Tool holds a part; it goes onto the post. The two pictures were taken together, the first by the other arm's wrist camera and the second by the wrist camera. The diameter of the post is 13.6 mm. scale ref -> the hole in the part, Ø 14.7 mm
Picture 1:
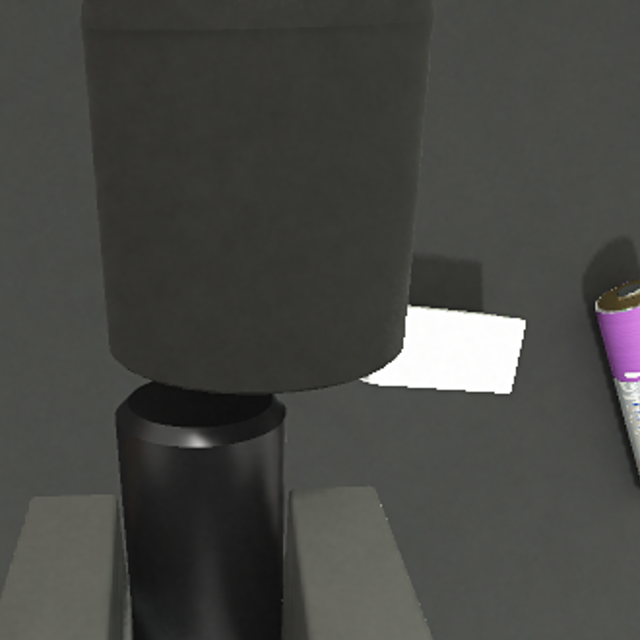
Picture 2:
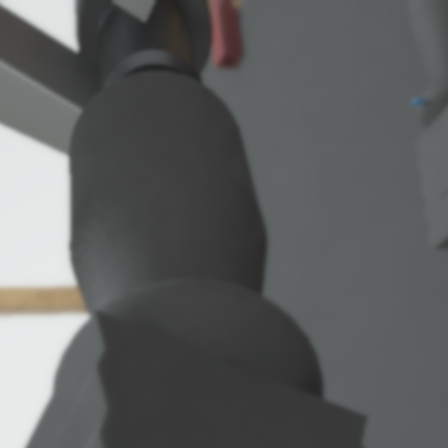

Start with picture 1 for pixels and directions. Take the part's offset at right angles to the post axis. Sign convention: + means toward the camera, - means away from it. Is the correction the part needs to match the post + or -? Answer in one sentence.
The correction is +.
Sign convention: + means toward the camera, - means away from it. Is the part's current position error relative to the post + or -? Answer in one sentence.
The error is -.
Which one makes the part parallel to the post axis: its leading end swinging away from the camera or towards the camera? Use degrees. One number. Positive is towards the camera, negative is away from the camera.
0
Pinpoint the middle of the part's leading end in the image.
[255, 341]
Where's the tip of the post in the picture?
[200, 398]
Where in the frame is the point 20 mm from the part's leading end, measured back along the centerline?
[256, 49]
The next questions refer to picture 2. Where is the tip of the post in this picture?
[155, 110]
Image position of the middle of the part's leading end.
[157, 162]
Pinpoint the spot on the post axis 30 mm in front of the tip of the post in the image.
[172, 235]
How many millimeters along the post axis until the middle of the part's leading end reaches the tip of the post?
3.7 mm
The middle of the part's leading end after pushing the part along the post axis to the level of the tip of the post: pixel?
[155, 148]
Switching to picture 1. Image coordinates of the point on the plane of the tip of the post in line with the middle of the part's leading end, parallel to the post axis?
[255, 386]
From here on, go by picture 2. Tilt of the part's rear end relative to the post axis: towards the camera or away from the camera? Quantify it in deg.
0°
